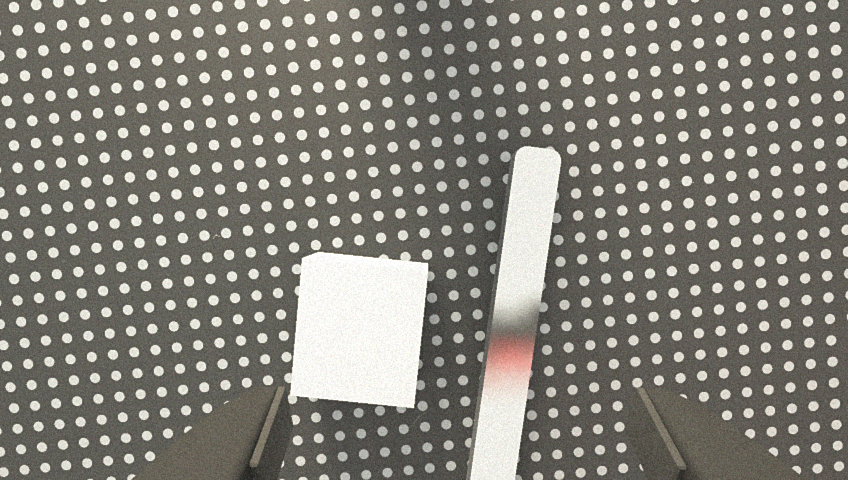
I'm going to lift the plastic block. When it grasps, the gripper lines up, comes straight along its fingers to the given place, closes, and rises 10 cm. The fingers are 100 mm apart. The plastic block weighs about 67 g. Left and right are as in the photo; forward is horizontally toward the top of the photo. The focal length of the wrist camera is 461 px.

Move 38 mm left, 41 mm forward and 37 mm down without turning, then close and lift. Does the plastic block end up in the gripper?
No.

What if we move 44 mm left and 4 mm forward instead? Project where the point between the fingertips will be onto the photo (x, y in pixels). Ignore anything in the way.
(311, 393)

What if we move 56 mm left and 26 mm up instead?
(234, 452)

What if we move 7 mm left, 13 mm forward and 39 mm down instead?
(434, 328)

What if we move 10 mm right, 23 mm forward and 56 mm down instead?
(474, 294)

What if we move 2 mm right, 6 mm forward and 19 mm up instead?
(471, 415)
